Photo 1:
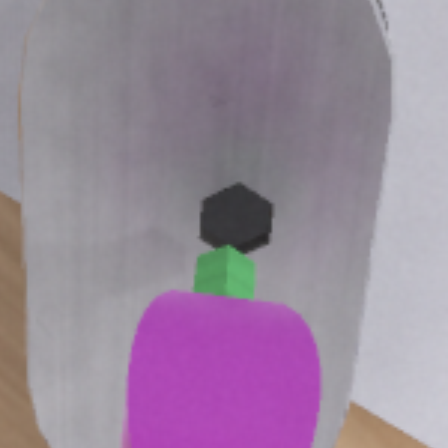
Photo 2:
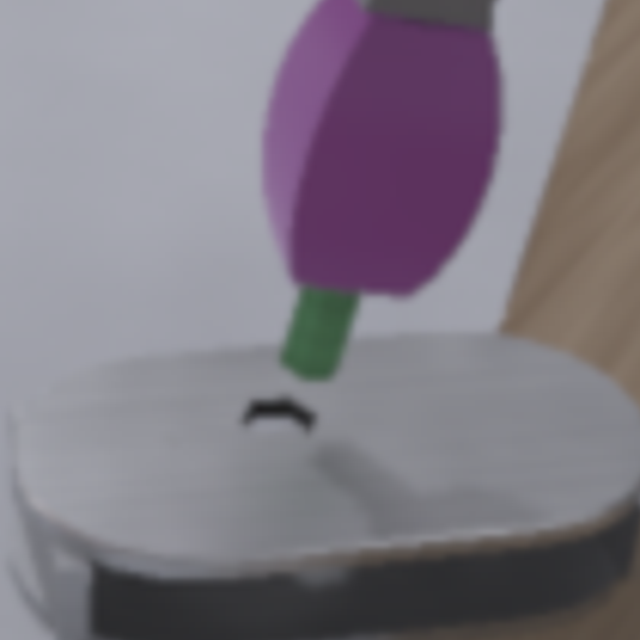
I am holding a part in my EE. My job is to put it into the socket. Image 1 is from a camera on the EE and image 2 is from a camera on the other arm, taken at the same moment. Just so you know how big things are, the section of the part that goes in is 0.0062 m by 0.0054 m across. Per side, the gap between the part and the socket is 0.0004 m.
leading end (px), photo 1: (224, 271)
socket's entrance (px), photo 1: (236, 221)
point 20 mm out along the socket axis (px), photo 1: (229, 323)
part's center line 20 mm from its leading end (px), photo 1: (213, 418)
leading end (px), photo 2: (308, 366)
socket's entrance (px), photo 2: (279, 418)
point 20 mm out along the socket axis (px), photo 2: (298, 238)
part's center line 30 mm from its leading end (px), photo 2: (397, 77)
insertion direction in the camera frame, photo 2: [-0.03, 0.77, 0.64]
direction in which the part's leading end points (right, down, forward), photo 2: [-0.20, 0.78, 0.60]
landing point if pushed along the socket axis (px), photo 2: (302, 420)
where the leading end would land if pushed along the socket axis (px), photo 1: (226, 242)
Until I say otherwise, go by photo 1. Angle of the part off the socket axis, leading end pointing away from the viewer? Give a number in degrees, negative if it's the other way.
-10.0
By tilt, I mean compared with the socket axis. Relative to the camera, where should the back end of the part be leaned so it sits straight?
Toward the camera
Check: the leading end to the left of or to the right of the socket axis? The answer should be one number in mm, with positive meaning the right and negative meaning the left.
-1
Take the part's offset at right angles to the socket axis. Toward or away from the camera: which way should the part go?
Toward the camera
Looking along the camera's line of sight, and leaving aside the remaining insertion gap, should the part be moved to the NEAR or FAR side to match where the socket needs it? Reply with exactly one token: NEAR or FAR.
NEAR
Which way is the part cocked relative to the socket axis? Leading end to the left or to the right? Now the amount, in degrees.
0.0°
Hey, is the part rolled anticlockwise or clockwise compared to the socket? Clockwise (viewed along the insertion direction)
clockwise
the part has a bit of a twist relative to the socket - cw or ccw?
cw
